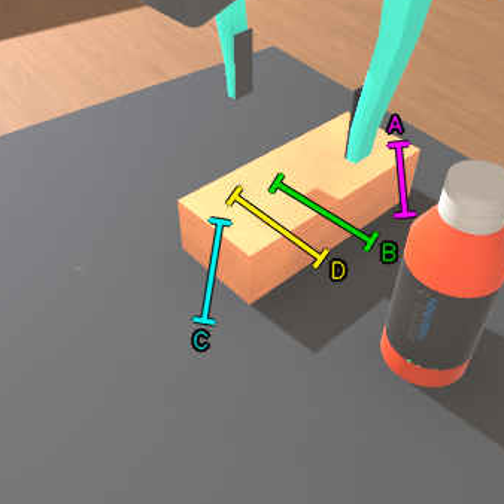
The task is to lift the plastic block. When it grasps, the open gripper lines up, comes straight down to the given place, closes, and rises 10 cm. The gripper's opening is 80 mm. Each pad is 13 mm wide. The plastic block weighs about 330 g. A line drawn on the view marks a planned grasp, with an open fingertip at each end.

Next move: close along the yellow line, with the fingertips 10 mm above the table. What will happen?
It's held firmly, and lifts cleanly.
